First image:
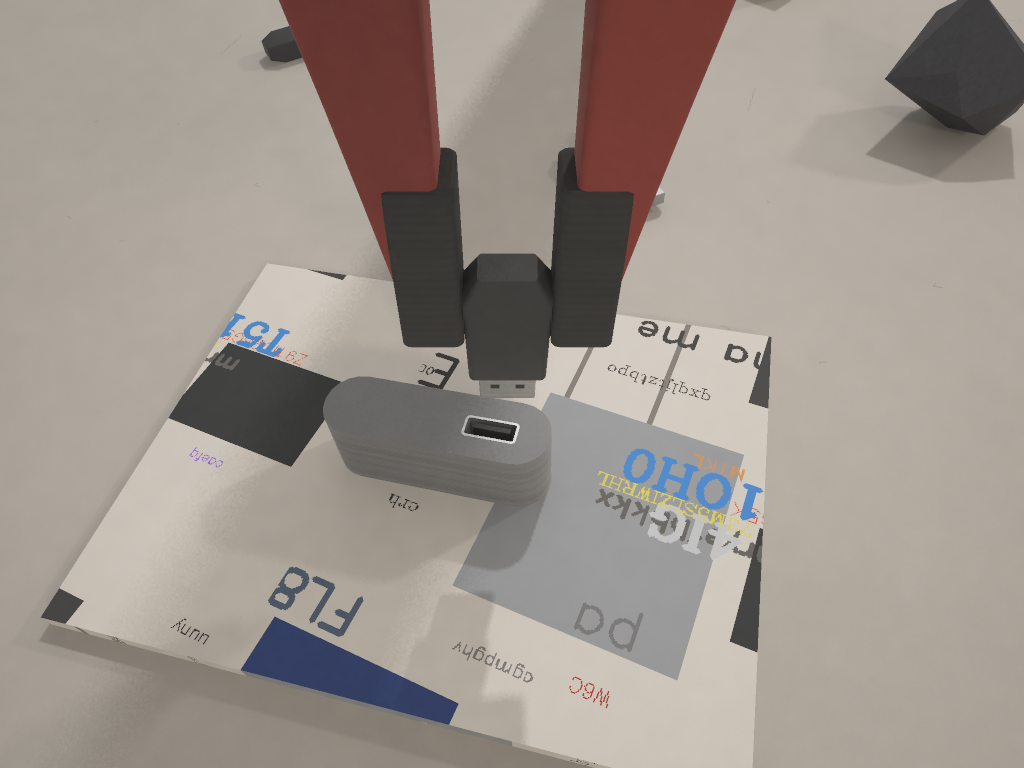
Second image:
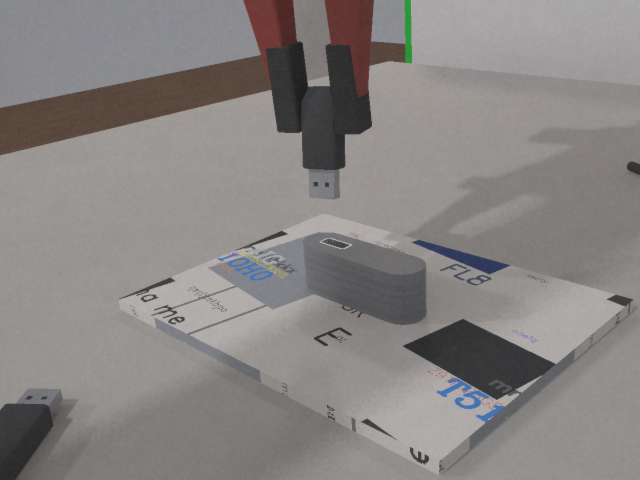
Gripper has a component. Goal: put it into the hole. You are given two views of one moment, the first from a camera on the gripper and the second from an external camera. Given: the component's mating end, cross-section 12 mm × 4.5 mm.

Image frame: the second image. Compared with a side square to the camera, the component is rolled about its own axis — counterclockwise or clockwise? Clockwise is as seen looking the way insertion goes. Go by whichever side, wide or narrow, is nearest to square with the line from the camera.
Clockwise
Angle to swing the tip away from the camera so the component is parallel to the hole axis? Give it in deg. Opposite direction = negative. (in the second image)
10
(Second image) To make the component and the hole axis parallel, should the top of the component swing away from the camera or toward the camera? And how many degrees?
10° toward
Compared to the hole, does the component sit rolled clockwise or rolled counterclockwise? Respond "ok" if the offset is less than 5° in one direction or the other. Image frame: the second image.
Counterclockwise
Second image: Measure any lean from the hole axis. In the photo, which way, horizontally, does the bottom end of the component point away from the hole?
Left
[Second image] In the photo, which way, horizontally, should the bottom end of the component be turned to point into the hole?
Right
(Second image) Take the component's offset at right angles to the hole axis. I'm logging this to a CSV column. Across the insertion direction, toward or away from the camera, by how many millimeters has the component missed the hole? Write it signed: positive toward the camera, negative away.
-4
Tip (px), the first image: (507, 389)
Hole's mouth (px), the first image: (490, 429)
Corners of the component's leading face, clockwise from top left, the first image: (480, 380), (534, 380), (534, 398), (480, 398)
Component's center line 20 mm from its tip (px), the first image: (507, 342)
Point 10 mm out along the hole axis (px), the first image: (487, 405)
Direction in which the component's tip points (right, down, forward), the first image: [0.00, 0.46, 0.89]
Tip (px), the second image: (324, 197)
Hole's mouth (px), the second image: (335, 243)
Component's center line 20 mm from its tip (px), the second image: (323, 148)
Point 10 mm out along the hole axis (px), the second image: (334, 220)
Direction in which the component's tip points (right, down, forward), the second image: [0.02, 0.98, 0.21]
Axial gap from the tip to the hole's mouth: 18 mm
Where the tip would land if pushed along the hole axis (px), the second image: (327, 240)
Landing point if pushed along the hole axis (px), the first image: (511, 435)
